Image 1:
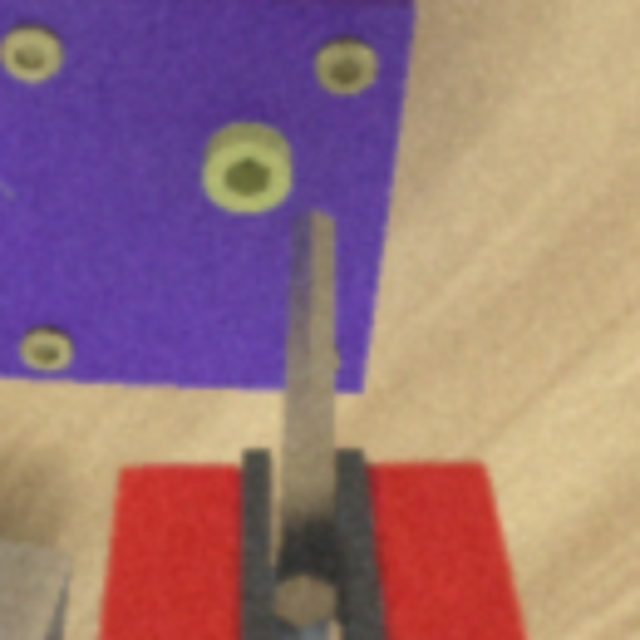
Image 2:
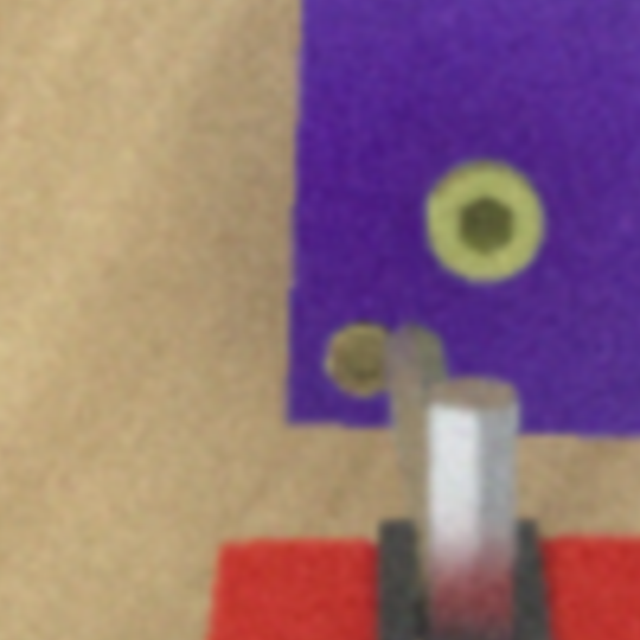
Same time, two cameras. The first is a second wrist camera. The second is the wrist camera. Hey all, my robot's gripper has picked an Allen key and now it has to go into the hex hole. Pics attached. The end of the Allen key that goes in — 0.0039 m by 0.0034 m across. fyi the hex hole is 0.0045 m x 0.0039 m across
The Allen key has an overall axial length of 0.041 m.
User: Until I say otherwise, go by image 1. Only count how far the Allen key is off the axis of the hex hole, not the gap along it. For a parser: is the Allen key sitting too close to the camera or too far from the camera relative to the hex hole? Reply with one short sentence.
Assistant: It is too close to the camera.

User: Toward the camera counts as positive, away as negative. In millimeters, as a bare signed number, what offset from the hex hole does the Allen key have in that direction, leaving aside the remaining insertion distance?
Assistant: 5

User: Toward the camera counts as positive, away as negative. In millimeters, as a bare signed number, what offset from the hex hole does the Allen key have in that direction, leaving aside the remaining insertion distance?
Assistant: 5

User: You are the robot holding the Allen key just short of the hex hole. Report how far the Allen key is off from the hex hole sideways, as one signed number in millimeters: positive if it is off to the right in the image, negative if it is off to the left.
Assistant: +5 mm

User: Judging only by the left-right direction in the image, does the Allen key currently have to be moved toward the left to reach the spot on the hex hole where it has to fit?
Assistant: Yes

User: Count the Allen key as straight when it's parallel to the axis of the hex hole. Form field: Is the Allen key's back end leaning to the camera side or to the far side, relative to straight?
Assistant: The back end leans 4° to the camera side.

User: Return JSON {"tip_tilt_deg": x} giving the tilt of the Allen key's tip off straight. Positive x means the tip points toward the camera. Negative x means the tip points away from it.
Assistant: {"tip_tilt_deg": -4}

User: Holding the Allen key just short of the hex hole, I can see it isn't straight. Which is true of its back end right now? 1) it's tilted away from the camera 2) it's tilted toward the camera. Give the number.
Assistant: 2

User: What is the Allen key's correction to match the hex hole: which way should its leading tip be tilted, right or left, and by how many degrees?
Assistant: Left, 2 degrees
